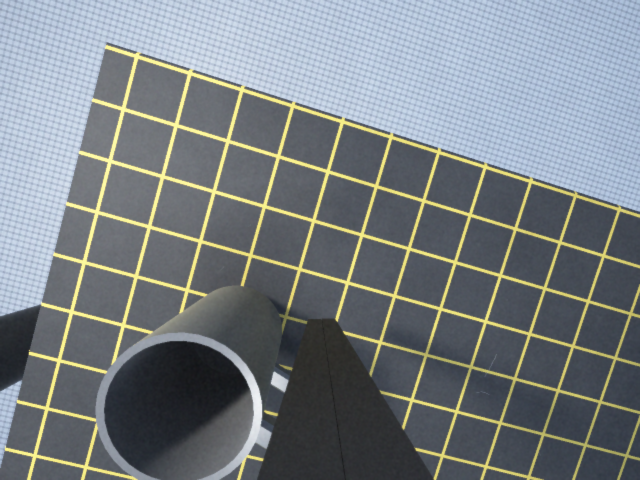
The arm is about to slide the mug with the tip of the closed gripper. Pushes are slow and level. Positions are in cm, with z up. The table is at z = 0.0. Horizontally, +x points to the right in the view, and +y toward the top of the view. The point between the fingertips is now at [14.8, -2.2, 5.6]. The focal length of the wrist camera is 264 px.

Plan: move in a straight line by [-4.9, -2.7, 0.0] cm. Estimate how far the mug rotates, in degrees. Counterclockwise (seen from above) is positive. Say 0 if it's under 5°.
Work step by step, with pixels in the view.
The push goes from [321, 323] to [230, 373].
In the view, it goes mostly left.
The center of mass is at [227, 361]. Projected to the push's height, it's at [217, 378].
The push's line passes through the center of mass.
Pushing left, through the center of mass, slides it with almost no turn.
Answer: 0

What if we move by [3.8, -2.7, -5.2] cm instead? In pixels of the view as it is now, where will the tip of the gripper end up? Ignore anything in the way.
[369, 331]

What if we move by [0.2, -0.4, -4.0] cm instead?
[321, 307]

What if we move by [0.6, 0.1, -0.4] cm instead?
[332, 318]

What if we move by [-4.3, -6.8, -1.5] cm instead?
[250, 424]

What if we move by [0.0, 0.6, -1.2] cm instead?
[320, 306]

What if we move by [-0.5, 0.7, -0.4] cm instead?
[313, 309]

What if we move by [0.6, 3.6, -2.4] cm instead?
[330, 252]

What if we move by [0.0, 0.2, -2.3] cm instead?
[319, 307]
